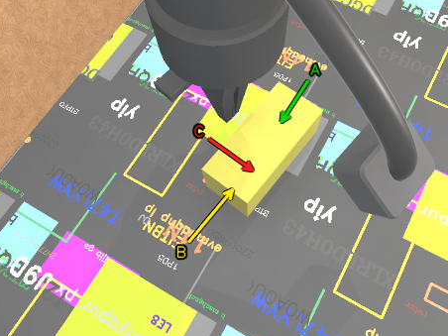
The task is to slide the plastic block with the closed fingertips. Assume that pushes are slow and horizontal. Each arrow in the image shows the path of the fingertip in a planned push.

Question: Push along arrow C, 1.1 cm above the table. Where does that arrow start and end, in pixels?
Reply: From [209, 139] to [252, 170]

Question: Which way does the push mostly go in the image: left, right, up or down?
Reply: right

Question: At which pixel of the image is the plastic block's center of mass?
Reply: [263, 148]

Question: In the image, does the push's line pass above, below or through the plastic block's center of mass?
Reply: Below it

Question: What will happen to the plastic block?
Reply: It slides, and turns counterclockwise by about 25° (seen from above).
